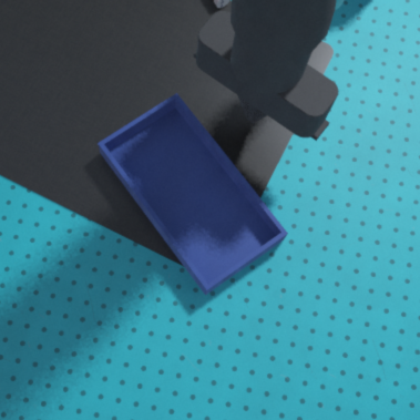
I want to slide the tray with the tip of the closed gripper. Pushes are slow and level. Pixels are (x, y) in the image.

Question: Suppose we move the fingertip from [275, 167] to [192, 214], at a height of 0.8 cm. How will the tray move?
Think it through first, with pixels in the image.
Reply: In the image, it goes mostly left.
The center of mass is at [190, 193].
The push's line passes below the center of mass.
Pushing left, below the center of mass, turns it clockwise.
Answer: It slides, and turns clockwise by about 25° (seen from above).
